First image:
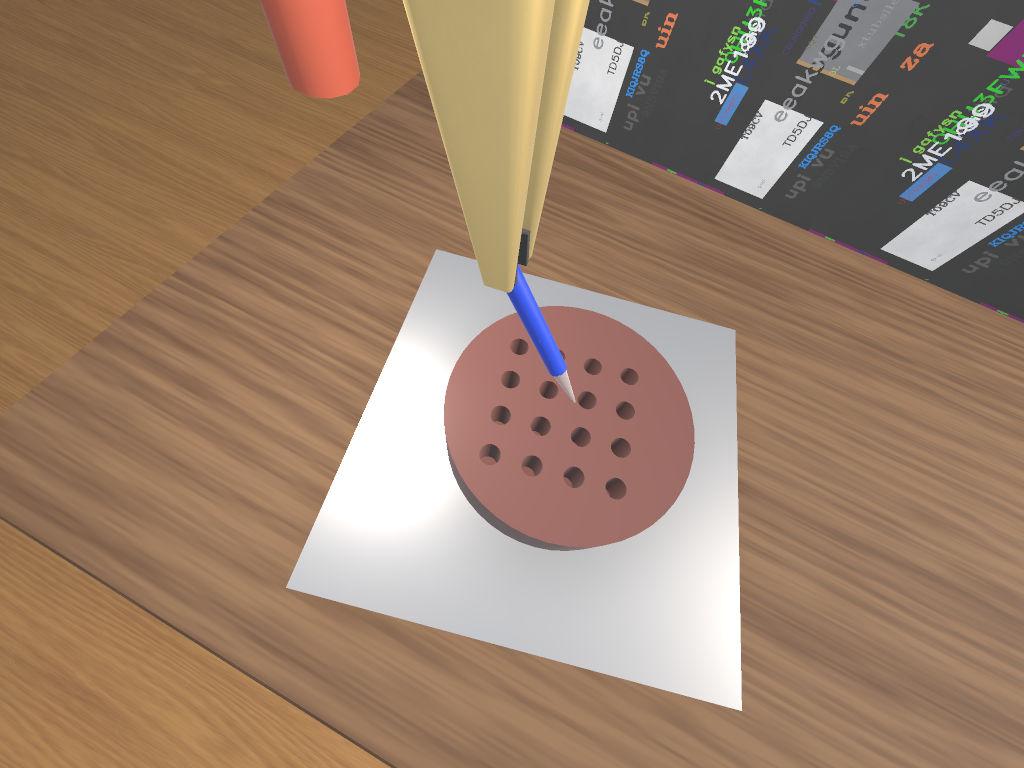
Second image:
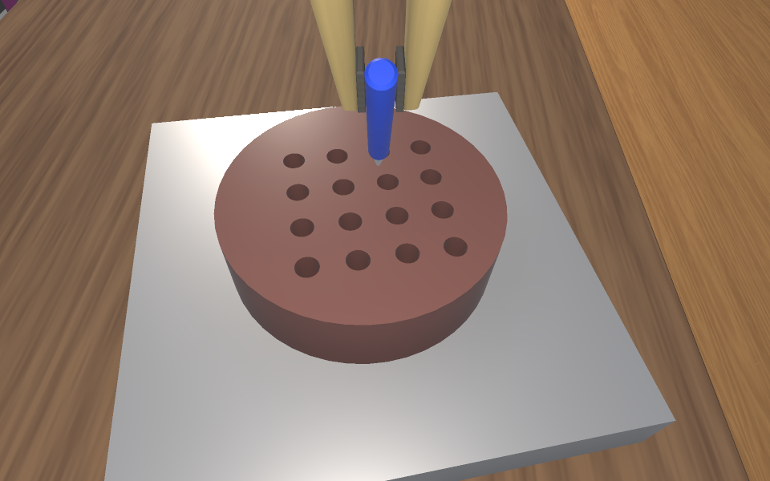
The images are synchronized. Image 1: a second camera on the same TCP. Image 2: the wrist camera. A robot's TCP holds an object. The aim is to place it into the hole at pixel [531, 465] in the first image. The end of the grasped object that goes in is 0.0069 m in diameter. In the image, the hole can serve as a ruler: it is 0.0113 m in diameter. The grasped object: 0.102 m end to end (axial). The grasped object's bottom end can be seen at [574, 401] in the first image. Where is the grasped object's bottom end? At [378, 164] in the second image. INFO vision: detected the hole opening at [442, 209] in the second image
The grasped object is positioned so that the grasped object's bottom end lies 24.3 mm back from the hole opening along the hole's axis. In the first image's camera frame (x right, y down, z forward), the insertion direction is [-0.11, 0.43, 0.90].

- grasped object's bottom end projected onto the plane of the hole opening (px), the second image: [376, 200]
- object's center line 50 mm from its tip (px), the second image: [379, 132]
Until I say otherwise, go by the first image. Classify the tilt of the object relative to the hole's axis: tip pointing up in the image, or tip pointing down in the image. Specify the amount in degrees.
down, 14 deg
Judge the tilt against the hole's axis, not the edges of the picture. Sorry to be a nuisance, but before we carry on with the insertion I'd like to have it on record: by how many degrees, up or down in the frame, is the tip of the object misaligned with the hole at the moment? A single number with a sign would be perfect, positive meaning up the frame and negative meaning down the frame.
-14°
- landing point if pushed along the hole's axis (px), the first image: [563, 418]
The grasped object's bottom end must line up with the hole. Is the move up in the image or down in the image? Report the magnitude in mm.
down, 27.2 mm
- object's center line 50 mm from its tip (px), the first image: [539, 333]
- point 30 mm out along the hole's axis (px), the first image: [542, 450]
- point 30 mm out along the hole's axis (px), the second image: [451, 165]
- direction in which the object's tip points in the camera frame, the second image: [-0.02, 0.07, 1.00]
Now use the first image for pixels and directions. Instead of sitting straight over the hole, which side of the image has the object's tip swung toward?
Right
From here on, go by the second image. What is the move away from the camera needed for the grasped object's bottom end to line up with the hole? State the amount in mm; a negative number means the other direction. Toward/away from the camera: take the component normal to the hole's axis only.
-1.3
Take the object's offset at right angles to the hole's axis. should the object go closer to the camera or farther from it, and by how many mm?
closer to the camera, 1.3 mm
